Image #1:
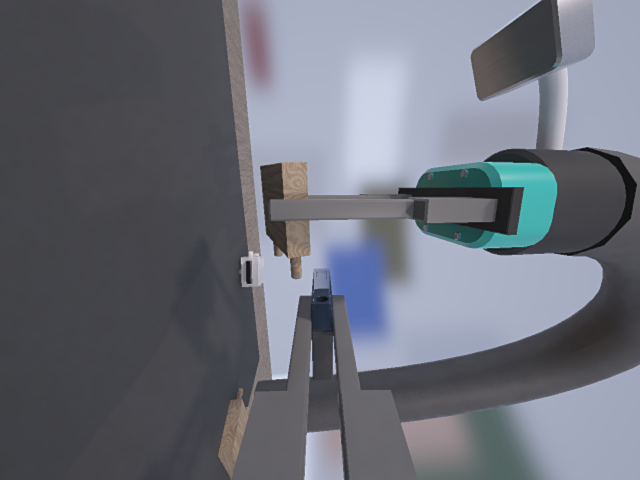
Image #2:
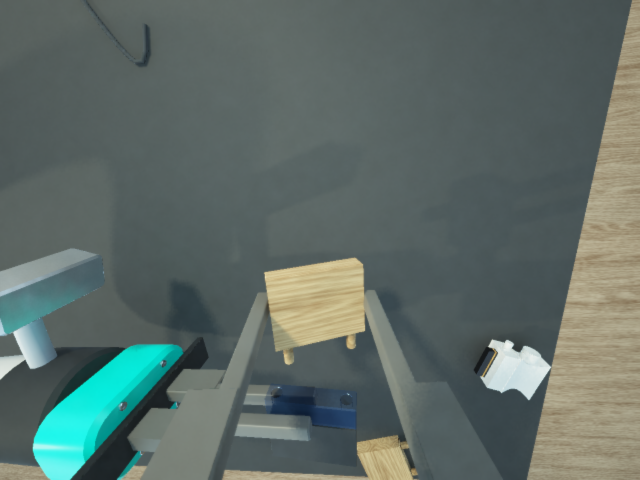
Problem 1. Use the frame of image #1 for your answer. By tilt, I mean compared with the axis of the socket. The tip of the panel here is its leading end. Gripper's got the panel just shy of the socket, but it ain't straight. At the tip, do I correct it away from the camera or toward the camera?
Toward
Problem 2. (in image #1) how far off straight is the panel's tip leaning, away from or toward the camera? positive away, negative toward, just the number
+2°
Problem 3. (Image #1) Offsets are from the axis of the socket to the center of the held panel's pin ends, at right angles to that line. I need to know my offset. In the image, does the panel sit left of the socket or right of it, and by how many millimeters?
Left of it, 22 mm
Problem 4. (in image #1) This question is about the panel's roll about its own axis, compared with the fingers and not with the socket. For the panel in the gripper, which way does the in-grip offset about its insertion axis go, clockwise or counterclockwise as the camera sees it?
counterclockwise
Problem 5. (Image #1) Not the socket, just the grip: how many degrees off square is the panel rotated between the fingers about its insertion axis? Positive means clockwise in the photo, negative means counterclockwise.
-13°
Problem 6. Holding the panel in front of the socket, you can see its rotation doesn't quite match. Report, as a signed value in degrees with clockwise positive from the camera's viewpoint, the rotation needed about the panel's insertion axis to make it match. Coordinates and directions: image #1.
+23 degrees
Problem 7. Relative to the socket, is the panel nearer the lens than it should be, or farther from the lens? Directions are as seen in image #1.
Farther
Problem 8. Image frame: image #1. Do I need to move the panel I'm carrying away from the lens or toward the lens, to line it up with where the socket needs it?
I need to move it toward the lens.
